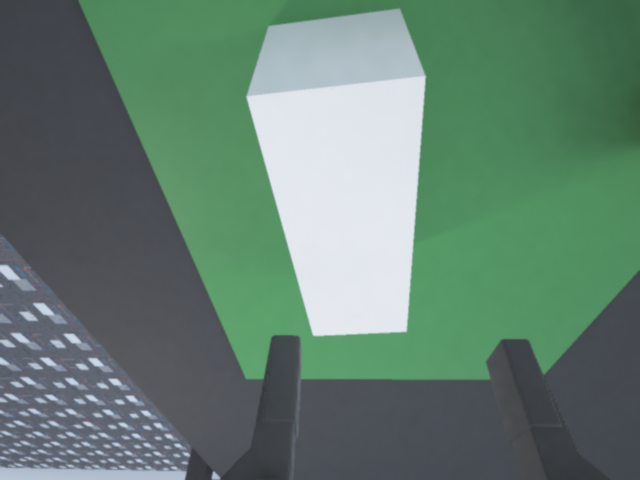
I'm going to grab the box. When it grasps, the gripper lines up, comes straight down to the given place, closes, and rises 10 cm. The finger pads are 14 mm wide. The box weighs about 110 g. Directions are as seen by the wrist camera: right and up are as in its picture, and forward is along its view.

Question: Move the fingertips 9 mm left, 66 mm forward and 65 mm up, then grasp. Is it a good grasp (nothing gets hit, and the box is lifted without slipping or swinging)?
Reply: Yes.

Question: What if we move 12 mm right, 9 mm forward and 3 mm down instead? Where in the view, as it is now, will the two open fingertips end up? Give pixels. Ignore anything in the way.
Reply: [336, 348] and [514, 351]

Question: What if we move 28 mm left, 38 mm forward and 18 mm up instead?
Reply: [242, 280] and [389, 283]
